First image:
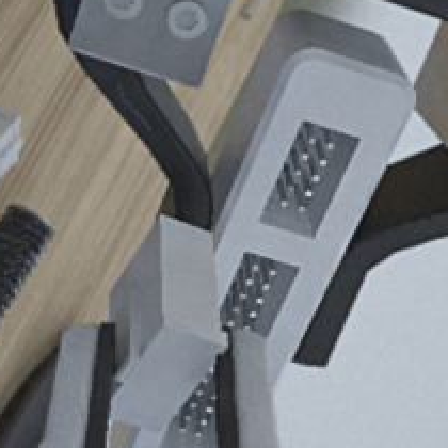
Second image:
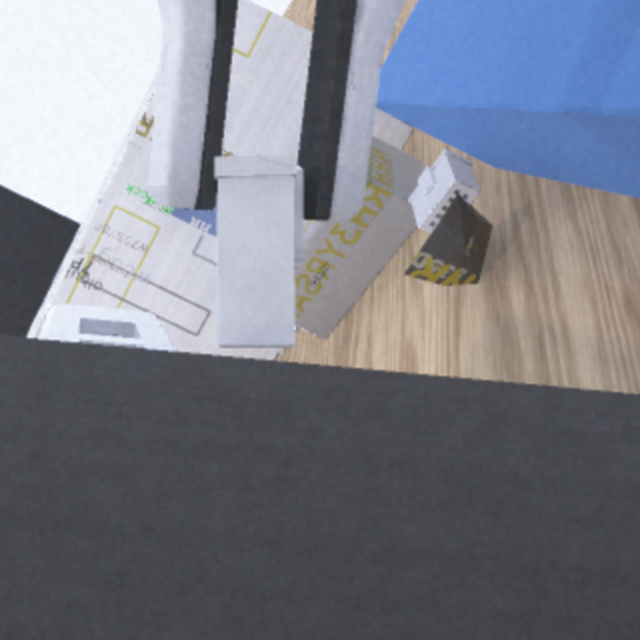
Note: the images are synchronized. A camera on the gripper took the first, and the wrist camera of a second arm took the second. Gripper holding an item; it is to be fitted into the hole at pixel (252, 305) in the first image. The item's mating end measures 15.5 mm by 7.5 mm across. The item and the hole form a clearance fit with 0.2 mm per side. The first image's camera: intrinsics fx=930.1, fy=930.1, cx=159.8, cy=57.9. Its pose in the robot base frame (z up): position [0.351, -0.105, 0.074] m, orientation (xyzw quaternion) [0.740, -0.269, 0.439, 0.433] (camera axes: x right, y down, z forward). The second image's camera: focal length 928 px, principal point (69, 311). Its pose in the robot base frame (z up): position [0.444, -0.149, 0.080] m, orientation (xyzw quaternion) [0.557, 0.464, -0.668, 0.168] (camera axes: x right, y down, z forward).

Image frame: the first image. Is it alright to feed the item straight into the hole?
No. Tilt the item's back end 10 degrees closer to the camera, pivoting on its leading end. Twist it 8 degrees counterclockwise, as seen from its back end. Move the item 12.3 mm right and 9.4 mm farther from the camera. Then guide it straight in.
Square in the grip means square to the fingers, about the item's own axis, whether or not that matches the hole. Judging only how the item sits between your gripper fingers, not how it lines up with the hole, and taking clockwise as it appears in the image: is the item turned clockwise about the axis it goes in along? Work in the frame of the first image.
Yes
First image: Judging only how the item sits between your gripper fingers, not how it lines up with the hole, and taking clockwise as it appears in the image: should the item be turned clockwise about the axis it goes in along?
No
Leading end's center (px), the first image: (159, 261)
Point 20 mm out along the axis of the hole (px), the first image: (263, 410)
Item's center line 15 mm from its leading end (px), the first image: (161, 352)
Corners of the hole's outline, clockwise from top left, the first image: (245, 250), (300, 267), (258, 356), (205, 341)
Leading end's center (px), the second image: (253, 347)
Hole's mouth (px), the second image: (113, 352)
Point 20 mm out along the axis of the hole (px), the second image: (130, 175)
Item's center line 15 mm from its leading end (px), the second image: (252, 209)
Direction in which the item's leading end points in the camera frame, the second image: [0.00, 1.00, -0.03]
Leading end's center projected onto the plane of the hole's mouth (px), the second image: (250, 371)
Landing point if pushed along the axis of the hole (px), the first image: (160, 250)
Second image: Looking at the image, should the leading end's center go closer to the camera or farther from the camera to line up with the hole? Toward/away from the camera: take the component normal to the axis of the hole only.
Farther
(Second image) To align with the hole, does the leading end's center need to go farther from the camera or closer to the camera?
Farther
